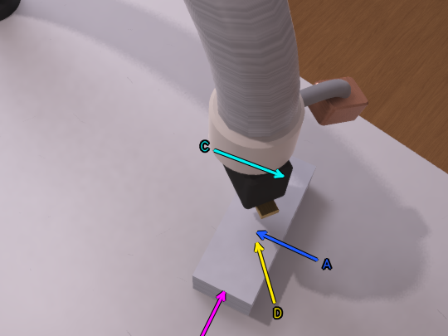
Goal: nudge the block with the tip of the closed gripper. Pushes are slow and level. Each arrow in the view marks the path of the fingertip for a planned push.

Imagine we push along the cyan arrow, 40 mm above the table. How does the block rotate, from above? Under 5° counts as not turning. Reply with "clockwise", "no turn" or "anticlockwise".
clockwise

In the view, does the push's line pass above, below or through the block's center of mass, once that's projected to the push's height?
Above it

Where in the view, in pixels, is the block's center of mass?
(255, 226)

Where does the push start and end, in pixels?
From (214, 150) to (282, 176)
